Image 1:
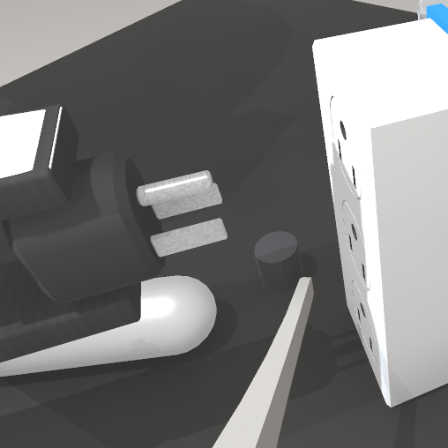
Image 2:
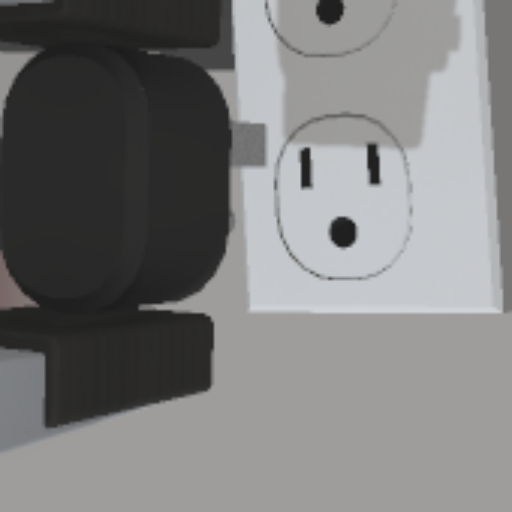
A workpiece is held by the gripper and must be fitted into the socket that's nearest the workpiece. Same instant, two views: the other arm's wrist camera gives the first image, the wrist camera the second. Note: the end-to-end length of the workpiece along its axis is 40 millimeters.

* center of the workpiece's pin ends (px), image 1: (217, 196)
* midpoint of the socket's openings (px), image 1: (345, 148)
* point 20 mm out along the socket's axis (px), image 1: (269, 168)
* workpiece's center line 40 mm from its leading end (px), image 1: (36, 241)
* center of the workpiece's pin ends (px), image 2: (224, 180)
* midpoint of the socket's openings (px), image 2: (341, 197)
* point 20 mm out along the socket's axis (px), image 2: (280, 200)
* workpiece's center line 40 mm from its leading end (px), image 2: (63, 176)
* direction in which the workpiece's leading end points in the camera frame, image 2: [0.53, 0.05, 0.85]
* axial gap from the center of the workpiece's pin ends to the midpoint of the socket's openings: 33.7 mm
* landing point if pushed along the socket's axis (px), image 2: (332, 177)
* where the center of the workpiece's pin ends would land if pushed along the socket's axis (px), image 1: (347, 161)
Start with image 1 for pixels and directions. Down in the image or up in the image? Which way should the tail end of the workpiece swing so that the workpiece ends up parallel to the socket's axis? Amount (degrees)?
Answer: down, 0.9 deg
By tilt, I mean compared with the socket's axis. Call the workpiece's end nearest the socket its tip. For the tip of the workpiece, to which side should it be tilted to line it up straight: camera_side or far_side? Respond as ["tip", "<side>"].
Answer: ["tip", "far_side"]
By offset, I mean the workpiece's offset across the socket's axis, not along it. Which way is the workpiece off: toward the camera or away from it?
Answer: Away from the camera, 1.1 mm.
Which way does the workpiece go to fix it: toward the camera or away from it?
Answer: Toward the camera, 1.1 mm.
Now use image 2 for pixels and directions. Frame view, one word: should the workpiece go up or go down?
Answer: down
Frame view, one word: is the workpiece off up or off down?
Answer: up
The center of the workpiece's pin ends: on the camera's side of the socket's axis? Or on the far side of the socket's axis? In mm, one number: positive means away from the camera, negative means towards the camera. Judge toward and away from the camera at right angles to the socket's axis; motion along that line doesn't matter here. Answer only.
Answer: +1.3
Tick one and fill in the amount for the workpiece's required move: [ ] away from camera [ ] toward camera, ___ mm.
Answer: Toward camera, 1.3 mm
